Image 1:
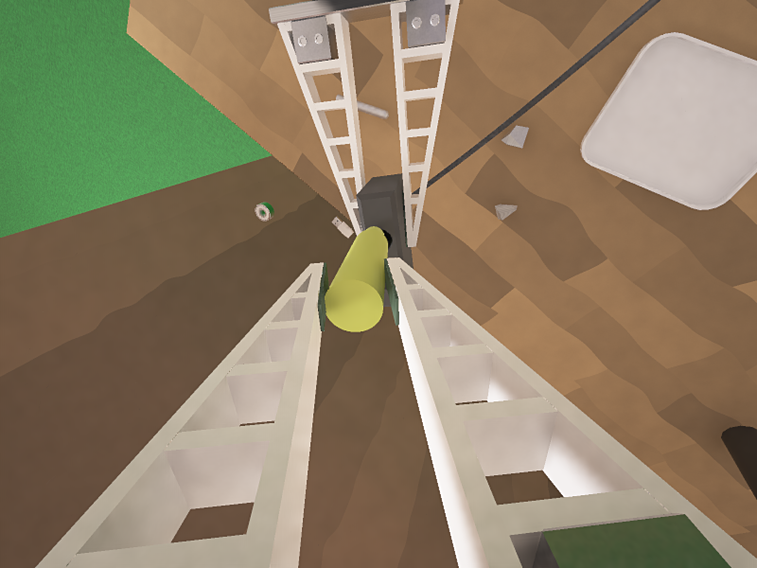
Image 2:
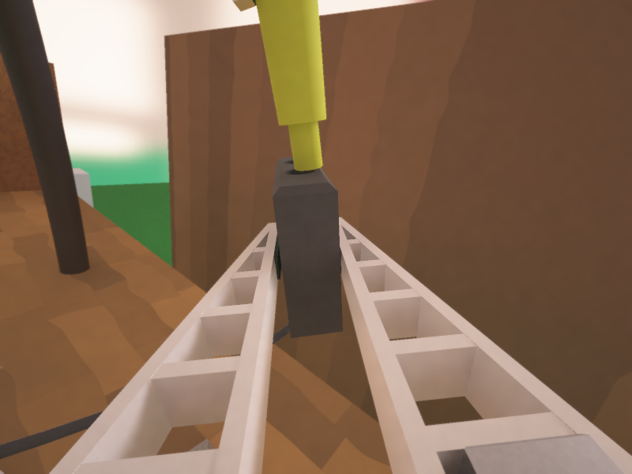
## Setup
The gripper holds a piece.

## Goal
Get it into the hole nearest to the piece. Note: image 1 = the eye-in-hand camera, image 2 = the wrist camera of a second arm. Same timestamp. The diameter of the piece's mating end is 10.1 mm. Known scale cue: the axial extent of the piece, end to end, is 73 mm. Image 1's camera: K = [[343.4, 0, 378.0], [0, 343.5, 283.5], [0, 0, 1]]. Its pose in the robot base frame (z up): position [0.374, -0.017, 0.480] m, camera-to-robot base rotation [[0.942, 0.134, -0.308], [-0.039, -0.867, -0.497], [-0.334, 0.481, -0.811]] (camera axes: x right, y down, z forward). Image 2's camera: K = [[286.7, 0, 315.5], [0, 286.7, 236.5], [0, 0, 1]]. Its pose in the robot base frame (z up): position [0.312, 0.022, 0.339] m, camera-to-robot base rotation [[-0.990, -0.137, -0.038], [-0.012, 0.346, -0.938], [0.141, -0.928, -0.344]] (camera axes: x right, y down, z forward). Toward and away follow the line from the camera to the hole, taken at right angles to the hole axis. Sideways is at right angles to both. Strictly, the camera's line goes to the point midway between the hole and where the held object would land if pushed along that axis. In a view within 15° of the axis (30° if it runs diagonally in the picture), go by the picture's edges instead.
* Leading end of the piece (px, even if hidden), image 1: [374, 235]
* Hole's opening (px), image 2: [300, 171]
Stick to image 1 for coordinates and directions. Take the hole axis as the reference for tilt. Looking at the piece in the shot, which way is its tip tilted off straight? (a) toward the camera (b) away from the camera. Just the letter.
b
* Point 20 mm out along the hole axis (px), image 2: [295, 112]
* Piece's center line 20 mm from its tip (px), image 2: [300, 106]
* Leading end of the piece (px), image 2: [308, 167]
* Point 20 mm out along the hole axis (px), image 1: [375, 254]
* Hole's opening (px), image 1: [381, 240]
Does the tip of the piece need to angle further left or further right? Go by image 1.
Further right
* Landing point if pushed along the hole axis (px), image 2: [309, 172]
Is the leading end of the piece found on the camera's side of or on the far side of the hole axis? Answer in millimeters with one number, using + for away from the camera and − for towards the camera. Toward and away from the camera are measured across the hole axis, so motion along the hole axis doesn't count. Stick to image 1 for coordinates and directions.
-1.5
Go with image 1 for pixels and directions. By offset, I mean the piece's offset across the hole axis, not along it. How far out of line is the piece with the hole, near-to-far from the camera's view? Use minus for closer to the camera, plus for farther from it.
-1.5 mm
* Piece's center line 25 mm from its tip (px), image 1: [369, 253]
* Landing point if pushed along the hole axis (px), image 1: [374, 234]
